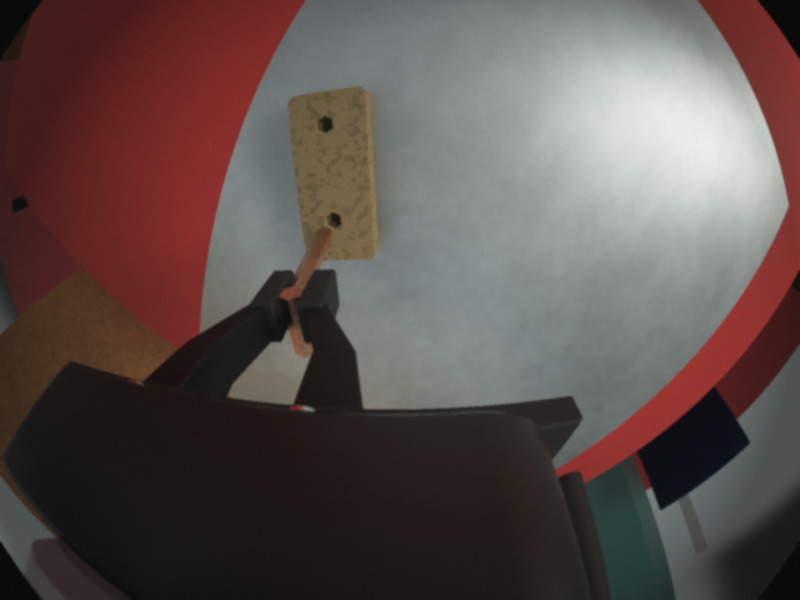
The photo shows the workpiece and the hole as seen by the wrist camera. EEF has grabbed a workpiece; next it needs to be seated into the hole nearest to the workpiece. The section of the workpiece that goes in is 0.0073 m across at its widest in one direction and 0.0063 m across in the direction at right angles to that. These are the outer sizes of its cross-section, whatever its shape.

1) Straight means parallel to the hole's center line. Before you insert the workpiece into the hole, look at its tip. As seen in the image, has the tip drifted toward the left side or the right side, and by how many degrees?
The left side, 7 degrees
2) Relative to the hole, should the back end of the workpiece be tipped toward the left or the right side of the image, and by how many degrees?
Toward the left side, 7 degrees
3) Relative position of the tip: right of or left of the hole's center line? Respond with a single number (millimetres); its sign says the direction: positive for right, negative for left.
-2
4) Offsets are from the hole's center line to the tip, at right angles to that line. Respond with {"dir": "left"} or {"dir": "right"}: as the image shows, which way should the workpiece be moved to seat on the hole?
{"dir": "right"}
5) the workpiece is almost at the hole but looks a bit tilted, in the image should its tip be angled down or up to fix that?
its tip should be angled down.
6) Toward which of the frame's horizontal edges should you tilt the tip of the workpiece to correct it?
Toward the bottom edge
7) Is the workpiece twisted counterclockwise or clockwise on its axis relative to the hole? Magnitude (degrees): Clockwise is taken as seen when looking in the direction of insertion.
2 degrees clockwise
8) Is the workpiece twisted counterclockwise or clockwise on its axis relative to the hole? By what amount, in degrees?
2 degrees clockwise
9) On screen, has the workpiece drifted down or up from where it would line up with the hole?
Down
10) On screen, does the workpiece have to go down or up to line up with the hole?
Up
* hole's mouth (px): (333, 220)
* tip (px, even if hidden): (325, 233)
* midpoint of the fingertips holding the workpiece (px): (306, 288)
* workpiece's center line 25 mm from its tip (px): (313, 258)
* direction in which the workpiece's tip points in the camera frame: [-0.05, -0.57, 0.82]
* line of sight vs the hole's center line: 23 degrees
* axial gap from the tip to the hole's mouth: 9 mm
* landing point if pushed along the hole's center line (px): (330, 227)
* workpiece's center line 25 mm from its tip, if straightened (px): (305, 255)
